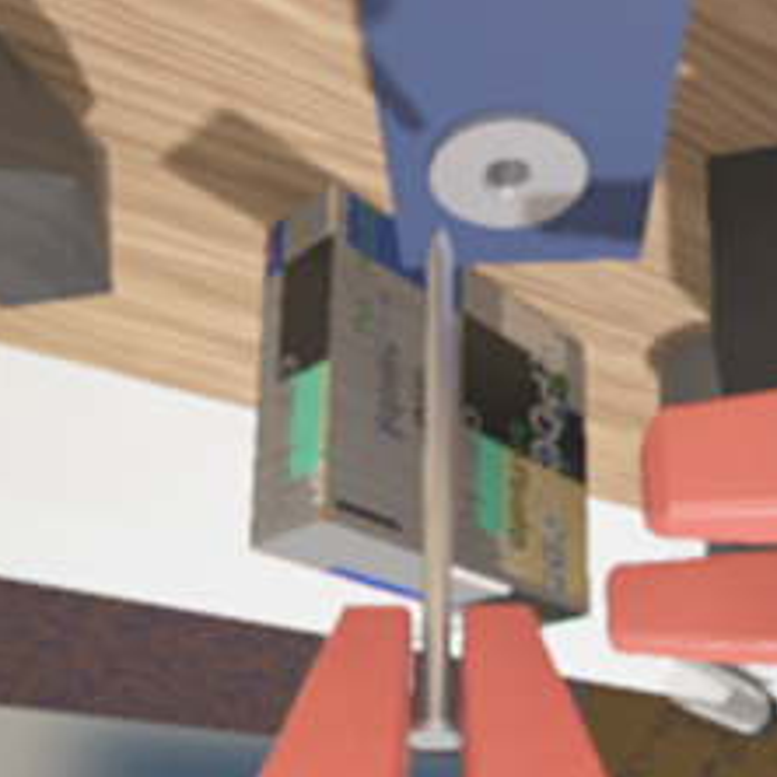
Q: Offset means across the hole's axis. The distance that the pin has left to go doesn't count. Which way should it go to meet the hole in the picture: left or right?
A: Right
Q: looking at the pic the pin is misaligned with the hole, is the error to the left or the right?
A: to the left
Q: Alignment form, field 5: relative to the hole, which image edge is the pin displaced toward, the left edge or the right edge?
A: Left edge
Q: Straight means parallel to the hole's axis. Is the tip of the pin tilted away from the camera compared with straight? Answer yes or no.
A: yes
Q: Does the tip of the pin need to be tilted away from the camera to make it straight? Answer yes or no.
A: no
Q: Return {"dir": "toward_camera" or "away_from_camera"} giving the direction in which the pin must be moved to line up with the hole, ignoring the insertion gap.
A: {"dir": "away_from_camera"}
